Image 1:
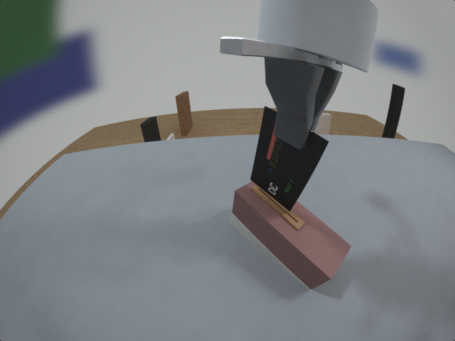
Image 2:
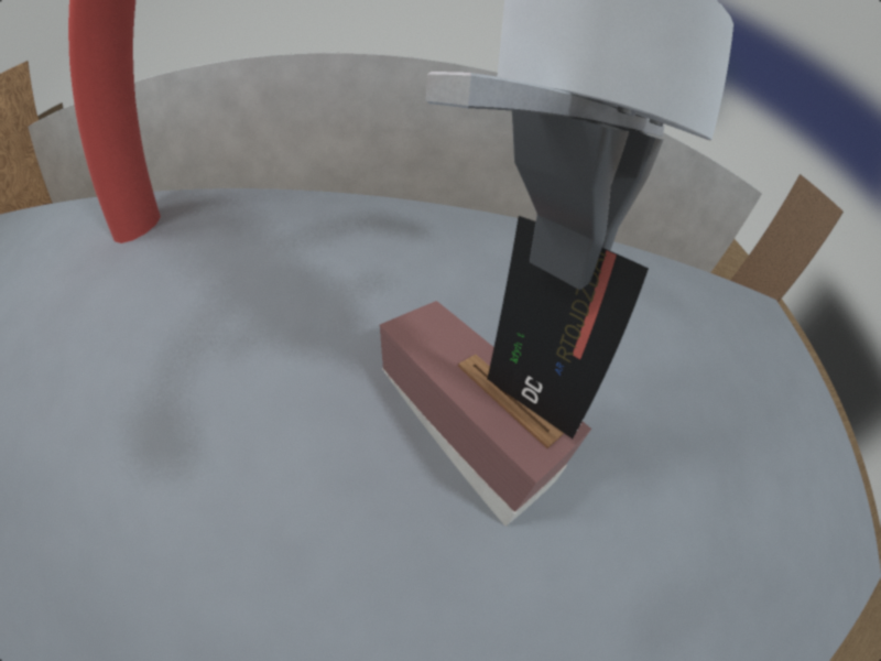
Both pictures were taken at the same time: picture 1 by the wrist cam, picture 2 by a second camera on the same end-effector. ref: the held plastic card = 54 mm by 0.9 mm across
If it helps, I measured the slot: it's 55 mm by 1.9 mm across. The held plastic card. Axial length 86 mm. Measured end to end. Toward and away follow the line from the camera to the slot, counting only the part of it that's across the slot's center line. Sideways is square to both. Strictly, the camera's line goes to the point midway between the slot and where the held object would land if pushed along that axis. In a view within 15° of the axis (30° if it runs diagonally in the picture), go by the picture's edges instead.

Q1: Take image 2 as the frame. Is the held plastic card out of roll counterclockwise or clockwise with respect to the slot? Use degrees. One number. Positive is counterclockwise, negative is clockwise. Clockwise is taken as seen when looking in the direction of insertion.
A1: 5

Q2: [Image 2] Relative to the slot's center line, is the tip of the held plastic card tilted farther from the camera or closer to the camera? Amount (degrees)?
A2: 6° closer

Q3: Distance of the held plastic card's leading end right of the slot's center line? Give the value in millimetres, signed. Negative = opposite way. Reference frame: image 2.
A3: 11

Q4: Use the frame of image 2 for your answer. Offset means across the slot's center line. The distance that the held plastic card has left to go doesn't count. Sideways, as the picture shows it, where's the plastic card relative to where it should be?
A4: Too far right

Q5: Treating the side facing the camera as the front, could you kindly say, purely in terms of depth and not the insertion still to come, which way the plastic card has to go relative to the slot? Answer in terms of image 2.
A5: Toward the back

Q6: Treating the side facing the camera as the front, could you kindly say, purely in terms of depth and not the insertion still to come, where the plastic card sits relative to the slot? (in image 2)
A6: In front of it
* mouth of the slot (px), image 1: [277, 204]
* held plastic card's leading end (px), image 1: [269, 195]
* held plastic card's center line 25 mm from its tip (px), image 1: [275, 179]
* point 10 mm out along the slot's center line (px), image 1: [280, 198]
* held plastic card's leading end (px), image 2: [528, 407]
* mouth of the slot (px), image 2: [509, 396]
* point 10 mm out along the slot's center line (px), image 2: [513, 383]
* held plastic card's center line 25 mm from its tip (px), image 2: [541, 369]
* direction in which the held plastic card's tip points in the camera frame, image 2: [-0.07, 0.82, 0.57]
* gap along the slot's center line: 3 mm
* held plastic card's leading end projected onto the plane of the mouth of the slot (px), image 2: [526, 412]
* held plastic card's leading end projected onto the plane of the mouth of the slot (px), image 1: [268, 197]
